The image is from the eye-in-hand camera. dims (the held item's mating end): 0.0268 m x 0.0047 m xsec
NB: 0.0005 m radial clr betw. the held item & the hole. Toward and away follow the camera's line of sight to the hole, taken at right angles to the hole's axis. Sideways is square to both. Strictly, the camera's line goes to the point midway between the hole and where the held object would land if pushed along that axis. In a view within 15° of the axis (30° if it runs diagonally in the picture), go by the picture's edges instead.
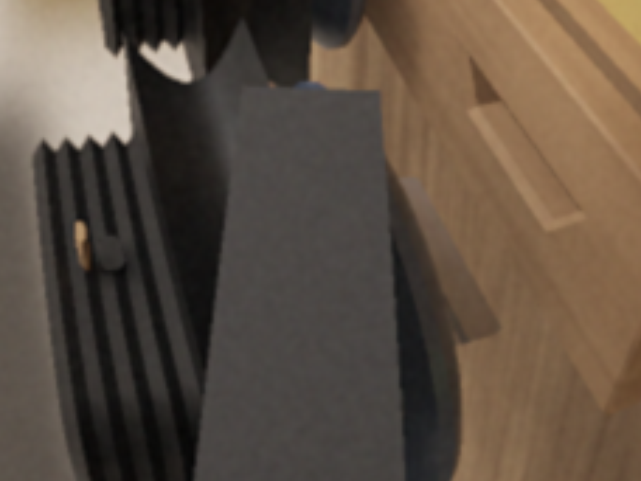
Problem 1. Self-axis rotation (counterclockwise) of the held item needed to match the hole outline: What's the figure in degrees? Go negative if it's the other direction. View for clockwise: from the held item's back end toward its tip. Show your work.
Across its tip, its midline runs from (418, 194) to (496, 335)
Matched to the hole, that would run from (418, 195) to (497, 334)
So it's rolled about 1° clockwise
Answer: 1
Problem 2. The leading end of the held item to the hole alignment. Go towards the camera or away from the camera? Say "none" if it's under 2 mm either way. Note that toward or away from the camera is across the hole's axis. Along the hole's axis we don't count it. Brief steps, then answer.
Tip at (455, 260), hole at (508, 142)
Gap along the axis ≈ 4.1 mm
Pushed straight in, it lands at (486, 252)
Its miss has a component of 46.6 px away from the camera
Scale that way ≈ 3.32 px/mm
Offset = 46.6 / 3.32 = 14.0 mm
Answer: Towards
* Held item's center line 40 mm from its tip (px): (118, 325)
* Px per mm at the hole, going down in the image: 8.9
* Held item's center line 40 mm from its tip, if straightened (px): (118, 323)
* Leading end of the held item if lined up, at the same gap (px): (474, 150)
